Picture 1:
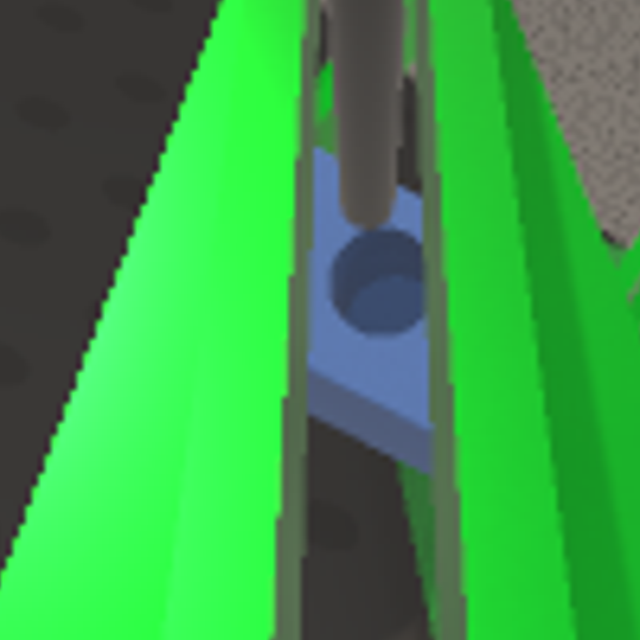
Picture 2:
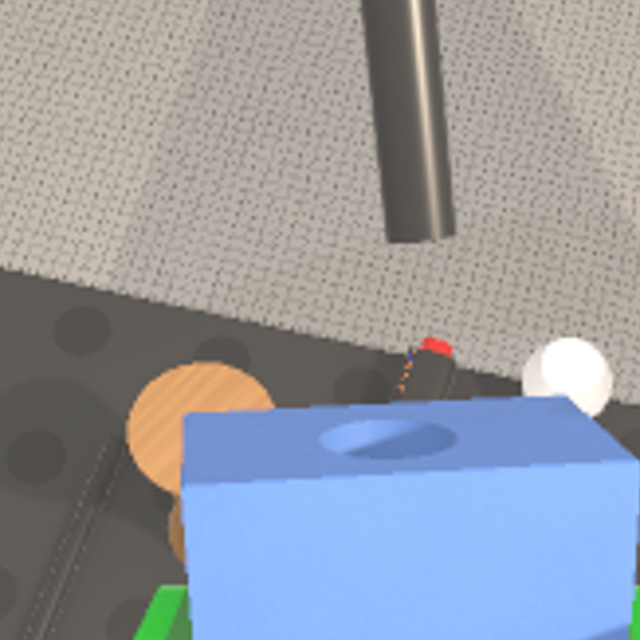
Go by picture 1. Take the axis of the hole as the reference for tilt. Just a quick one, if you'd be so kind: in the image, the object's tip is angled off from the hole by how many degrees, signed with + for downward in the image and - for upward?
-3.9°
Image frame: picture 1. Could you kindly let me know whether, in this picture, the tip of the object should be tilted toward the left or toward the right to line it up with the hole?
The tip should be tilted toward the right.
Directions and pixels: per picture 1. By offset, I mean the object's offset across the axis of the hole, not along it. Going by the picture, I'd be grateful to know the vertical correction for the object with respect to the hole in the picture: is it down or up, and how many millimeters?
Down, 5.4 mm
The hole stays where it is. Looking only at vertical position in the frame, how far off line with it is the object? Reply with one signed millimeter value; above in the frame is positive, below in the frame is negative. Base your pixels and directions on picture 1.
+5.4 mm
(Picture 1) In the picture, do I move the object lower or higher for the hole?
Move it lower in the picture.
